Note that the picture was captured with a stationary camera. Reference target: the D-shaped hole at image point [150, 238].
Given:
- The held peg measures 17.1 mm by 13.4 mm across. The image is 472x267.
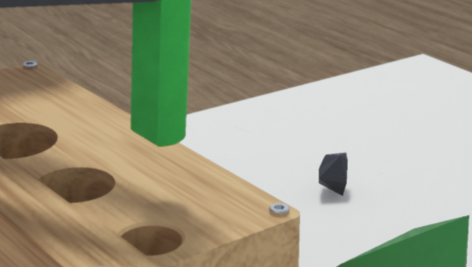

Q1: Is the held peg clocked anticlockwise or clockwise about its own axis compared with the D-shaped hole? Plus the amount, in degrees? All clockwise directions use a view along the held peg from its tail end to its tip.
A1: 1° anticlockwise
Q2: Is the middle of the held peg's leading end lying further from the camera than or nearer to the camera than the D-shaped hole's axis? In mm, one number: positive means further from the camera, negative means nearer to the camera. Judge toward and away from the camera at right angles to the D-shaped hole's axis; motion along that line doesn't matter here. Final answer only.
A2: 24
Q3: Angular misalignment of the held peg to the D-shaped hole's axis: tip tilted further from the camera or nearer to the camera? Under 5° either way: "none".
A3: none
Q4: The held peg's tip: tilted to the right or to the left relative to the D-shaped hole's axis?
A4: left
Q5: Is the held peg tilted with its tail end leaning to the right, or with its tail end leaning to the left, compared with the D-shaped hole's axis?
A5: right
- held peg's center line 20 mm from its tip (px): x=158, y=72
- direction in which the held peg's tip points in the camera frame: [-0.03, 0.92, 0.40]
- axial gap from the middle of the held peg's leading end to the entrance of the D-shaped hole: 21 mm
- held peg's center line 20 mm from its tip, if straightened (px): x=154, y=73
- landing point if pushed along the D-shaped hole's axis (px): x=159, y=200
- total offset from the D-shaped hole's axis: 24 mm
